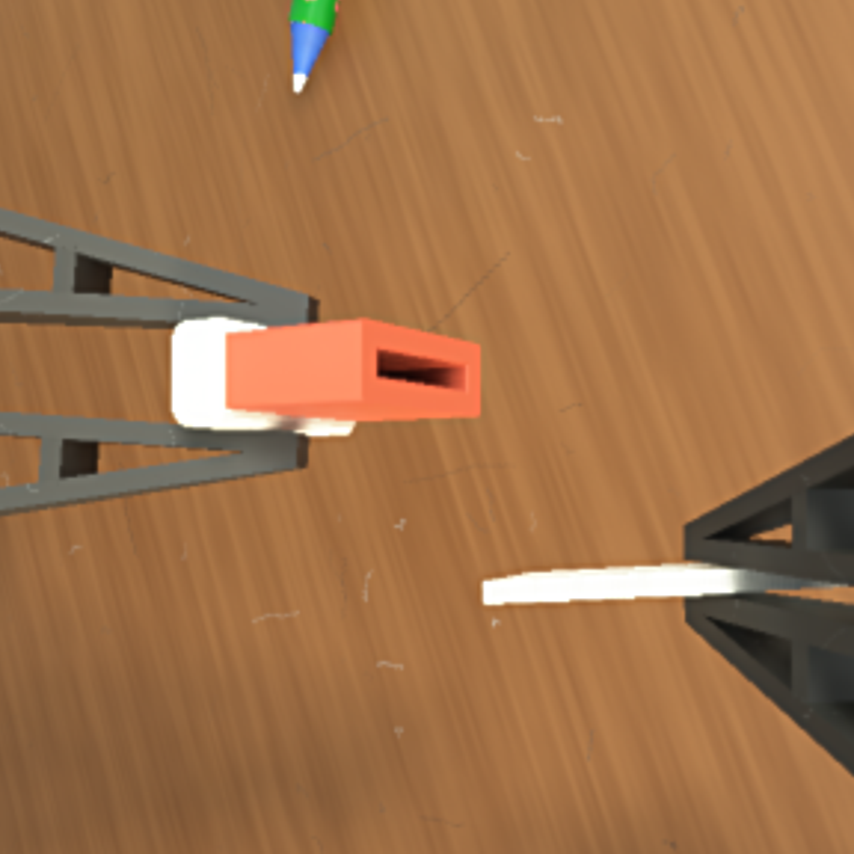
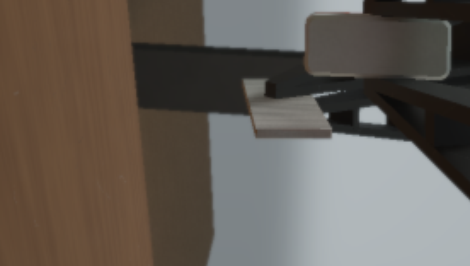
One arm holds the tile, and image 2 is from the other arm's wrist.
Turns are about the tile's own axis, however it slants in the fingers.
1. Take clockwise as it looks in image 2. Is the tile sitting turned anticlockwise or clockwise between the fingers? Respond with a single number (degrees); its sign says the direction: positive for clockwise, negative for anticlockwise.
-0.4
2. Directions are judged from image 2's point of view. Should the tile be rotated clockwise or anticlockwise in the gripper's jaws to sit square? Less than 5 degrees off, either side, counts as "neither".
neither
